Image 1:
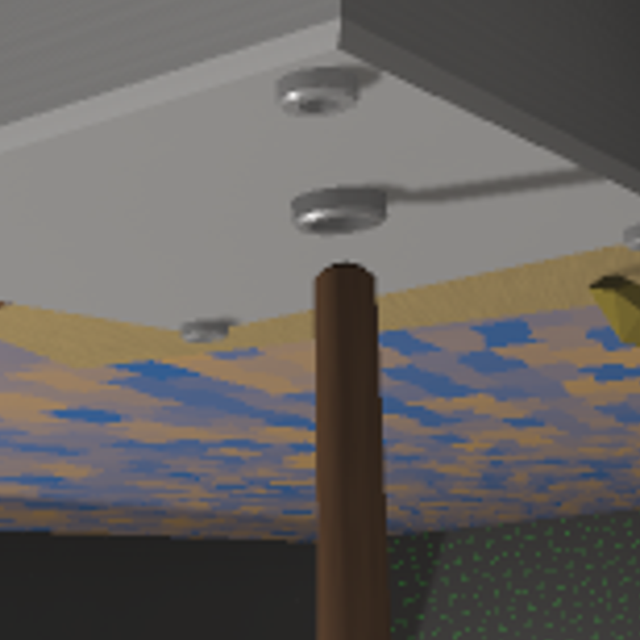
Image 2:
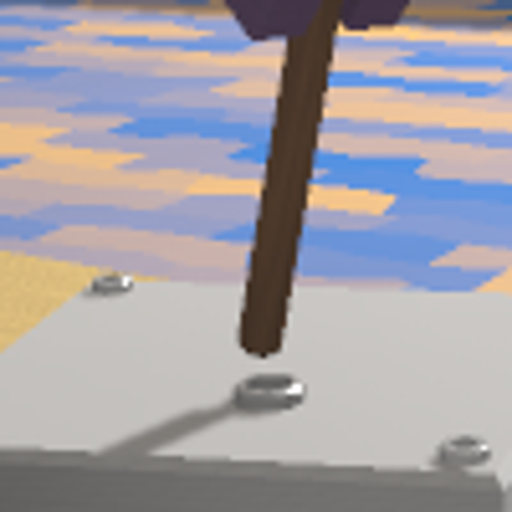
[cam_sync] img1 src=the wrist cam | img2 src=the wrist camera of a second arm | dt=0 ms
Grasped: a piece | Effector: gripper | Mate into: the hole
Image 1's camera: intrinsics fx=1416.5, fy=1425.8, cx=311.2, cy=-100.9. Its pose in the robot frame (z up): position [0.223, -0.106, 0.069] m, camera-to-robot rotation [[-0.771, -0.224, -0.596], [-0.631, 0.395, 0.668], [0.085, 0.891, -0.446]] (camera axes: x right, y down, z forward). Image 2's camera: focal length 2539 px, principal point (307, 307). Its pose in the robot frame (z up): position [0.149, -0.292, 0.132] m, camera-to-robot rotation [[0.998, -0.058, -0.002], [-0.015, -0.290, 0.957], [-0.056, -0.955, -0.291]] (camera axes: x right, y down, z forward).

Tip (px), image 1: (344, 272)
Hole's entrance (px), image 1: (340, 224)
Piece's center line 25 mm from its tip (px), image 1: (353, 594)
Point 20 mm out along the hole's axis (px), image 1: (365, 481)
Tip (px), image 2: (258, 350)
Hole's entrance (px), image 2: (268, 382)
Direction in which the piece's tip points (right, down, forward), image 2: [-0.16, 0.89, 0.42]
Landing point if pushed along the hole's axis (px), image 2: (260, 380)
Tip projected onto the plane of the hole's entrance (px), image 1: (340, 228)

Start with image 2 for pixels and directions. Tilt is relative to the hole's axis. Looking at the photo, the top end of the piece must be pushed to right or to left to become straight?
left

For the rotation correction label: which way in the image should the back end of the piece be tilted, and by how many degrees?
Left, 12°

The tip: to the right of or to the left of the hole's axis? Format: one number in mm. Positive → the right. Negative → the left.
-0.9

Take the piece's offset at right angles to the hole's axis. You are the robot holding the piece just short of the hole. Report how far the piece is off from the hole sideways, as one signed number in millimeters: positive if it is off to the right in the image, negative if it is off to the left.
-0.9 mm

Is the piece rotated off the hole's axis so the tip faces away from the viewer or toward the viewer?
Away

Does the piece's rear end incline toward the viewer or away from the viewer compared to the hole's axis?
Toward

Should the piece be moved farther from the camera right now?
No

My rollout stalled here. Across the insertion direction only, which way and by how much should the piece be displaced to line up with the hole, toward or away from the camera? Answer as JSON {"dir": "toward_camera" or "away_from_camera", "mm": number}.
{"dir": "toward_camera", "mm": 1.1}
